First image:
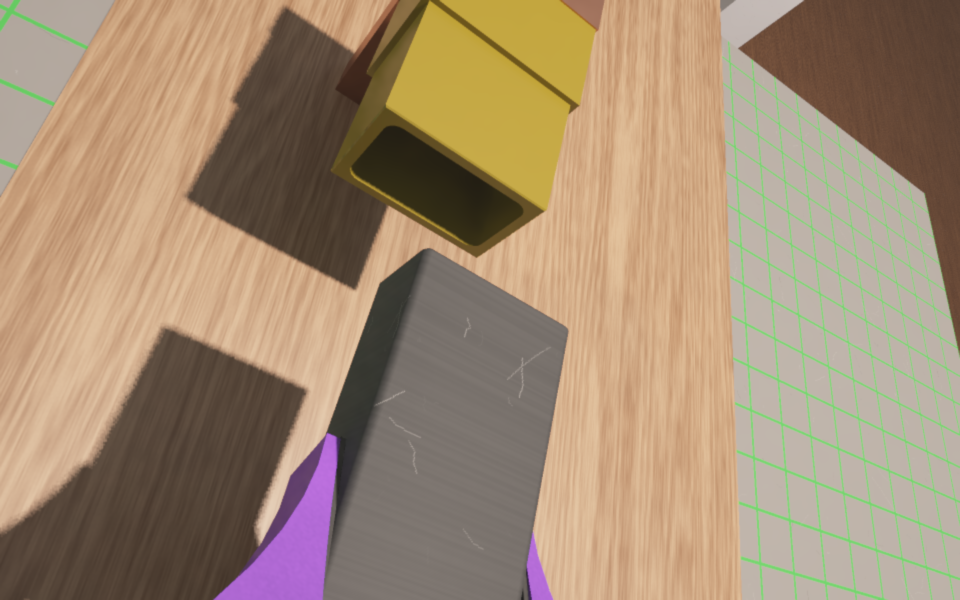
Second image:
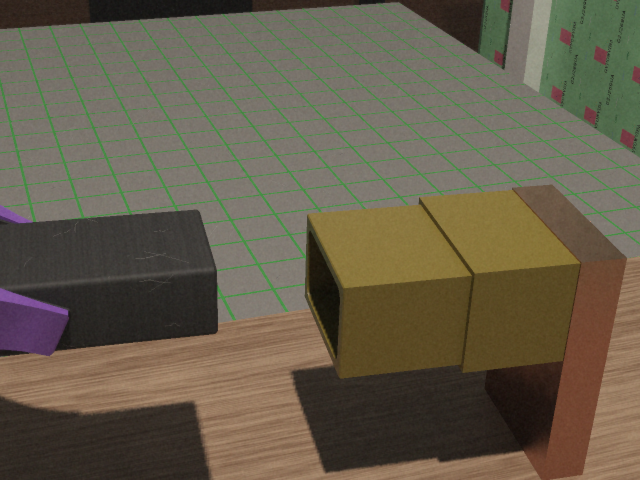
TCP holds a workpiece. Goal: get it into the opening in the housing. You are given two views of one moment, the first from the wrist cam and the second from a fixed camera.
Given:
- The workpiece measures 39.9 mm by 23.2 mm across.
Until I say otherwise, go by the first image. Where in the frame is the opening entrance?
[436, 191]
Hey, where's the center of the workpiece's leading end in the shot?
[474, 305]
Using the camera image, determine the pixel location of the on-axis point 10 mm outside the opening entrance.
[427, 219]
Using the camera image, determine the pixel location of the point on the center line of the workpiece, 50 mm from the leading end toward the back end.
[417, 519]
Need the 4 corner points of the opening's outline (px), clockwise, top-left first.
[390, 120], [529, 210], [474, 249], [345, 172]
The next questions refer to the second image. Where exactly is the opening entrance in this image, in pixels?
[322, 292]
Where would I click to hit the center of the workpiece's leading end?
[208, 269]
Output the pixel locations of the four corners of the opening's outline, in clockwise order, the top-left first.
[308, 226], [340, 291], [336, 364], [306, 293]
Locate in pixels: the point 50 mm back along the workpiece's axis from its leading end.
[41, 284]
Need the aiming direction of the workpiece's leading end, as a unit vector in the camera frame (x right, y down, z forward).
[0.97, -0.08, 0.22]
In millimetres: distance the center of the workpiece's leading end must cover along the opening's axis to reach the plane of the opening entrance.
39.5 mm
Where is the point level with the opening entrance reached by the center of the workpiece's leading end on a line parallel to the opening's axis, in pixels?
[332, 258]
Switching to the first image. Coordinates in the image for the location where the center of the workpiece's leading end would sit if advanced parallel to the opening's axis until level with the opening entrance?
[508, 178]
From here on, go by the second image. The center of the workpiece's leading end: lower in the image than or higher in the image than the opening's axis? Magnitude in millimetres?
Higher, 11.0 mm
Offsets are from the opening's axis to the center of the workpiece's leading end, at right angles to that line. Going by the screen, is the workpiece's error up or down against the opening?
The error is up on the screen.
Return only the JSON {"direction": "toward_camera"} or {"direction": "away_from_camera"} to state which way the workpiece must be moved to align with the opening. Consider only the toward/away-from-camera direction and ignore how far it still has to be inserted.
{"direction": "away_from_camera"}
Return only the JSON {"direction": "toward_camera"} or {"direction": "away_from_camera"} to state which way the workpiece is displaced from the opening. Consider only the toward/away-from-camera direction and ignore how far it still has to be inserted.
{"direction": "toward_camera"}
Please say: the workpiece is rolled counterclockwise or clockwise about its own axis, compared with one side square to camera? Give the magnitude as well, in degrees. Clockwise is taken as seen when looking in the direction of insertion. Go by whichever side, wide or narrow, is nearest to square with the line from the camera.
Clockwise, 30°
